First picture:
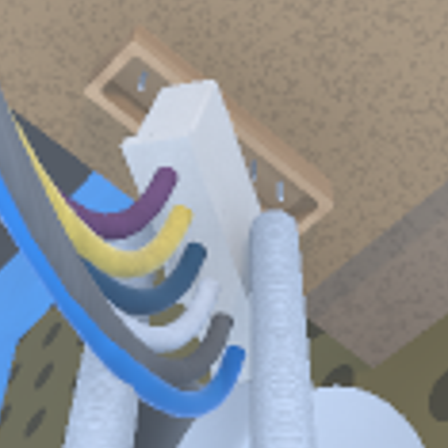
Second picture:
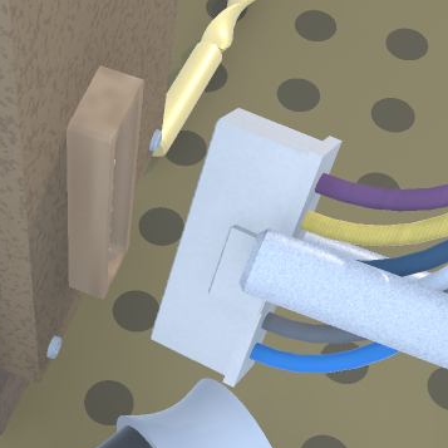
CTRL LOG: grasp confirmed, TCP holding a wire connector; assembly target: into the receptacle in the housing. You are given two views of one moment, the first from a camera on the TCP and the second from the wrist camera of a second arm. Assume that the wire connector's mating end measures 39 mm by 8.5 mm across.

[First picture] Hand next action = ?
Tilt the wire connector's rear end 10° right and 4° toward the camera, pivoting on its leading end. Turn it 31° counterclockwise, as seen from its rear end. Move the wire connector 0.29 cm left and 0.07 cm toward the camera. Then push it straight in.
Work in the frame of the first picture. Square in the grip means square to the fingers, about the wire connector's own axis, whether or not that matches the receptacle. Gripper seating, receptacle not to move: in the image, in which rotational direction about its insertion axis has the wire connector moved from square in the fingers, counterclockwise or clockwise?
Counterclockwise
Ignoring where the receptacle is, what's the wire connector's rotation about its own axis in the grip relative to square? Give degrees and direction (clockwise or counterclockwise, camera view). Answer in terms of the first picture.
18° counterclockwise
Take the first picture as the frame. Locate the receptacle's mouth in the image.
(212, 149)
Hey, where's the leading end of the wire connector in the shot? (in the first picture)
(228, 195)
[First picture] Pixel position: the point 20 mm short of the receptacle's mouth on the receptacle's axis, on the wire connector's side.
(205, 223)
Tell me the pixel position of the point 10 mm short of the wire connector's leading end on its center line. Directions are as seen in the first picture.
(213, 238)
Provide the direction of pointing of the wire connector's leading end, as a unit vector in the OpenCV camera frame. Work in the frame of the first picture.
[0.21, -0.47, 0.86]
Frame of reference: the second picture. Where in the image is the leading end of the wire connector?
(191, 229)
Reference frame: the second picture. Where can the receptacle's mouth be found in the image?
(121, 202)
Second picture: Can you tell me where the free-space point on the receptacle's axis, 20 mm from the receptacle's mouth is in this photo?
(240, 244)
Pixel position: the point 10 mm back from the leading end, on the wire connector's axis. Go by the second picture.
(247, 255)
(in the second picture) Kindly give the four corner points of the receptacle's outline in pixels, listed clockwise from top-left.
(139, 94), (125, 249), (106, 288), (115, 141)
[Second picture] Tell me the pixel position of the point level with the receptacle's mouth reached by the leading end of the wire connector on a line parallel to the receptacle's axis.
(123, 206)
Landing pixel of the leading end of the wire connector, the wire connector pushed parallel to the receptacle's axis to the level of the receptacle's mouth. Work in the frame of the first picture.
(230, 155)
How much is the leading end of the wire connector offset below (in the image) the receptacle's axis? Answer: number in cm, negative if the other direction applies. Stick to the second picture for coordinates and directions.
0.05
